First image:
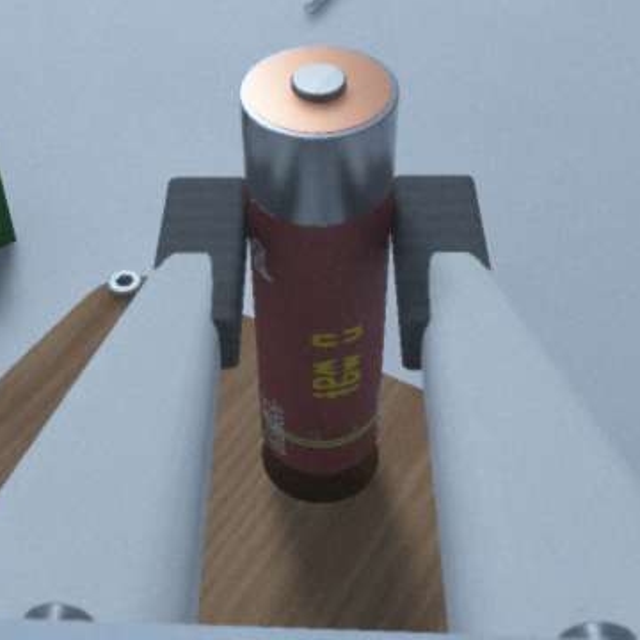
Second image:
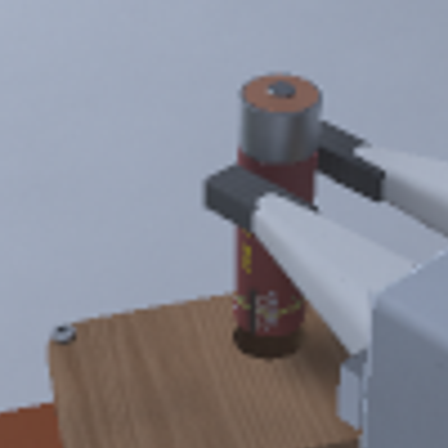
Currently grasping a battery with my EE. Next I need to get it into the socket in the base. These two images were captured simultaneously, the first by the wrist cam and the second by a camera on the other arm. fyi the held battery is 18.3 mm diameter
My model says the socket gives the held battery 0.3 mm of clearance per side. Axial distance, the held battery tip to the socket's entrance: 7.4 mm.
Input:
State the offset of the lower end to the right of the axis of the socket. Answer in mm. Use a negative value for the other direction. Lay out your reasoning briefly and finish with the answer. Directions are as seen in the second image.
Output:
Lower end at [269, 313], socket at [269, 336]
Gap along the axis ≈ 7.4 mm
Pushed straight in, it lands at [269, 336]
Its miss has a component of 0.5 px to the right
Scale that way ≈ 3.88 px/mm
Offset = 0.5 / 3.88 = 0.1 mm
Answer: 0.1

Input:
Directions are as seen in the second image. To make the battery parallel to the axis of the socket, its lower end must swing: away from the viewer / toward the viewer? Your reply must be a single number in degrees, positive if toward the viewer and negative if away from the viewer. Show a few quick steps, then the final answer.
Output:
If it were straight, the battery would be seen about 52° from end-on
It's seen about 50° from end-on
Its rear end leans 52 - 50 = 2° toward the viewer, so its lower end points away from the viewer
Answer: 2

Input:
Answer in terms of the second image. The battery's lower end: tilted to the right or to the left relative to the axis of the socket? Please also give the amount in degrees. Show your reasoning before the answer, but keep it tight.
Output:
Lower end at [269, 313]
50 mm back along its center line: [278, 148]
If it were straight, that would be at [268, 144]
The difference has a component of 9.1 px to the right
At about 4.4 px/mm, that's 9.1 / 4.4 = 2.1 mm
Its rear end leans asin(2.1 / 50) = 2° that way, so its lower end points to the left
Answer: 2° left
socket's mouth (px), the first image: [319, 453]
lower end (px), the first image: [319, 425]
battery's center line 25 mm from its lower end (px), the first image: [319, 319]
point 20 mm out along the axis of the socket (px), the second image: [268, 273]
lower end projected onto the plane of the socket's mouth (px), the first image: [319, 454]

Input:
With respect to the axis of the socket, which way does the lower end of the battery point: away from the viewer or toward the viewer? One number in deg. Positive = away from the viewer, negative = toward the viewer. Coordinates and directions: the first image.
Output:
3

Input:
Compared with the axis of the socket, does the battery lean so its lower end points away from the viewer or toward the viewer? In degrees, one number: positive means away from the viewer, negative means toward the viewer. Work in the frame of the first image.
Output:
3
